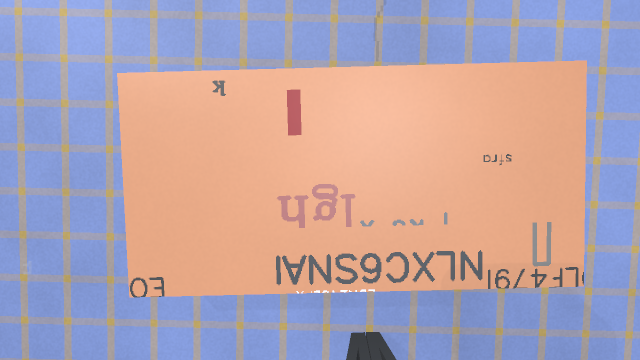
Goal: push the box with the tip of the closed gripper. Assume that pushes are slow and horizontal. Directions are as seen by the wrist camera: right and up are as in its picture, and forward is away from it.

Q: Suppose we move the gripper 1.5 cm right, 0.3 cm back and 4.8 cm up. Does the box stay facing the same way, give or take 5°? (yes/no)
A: no

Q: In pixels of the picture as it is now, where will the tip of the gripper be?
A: [425, 161]

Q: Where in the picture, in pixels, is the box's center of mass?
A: [349, 178]

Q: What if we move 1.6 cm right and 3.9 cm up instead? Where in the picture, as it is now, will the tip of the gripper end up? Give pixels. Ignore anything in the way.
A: [426, 197]
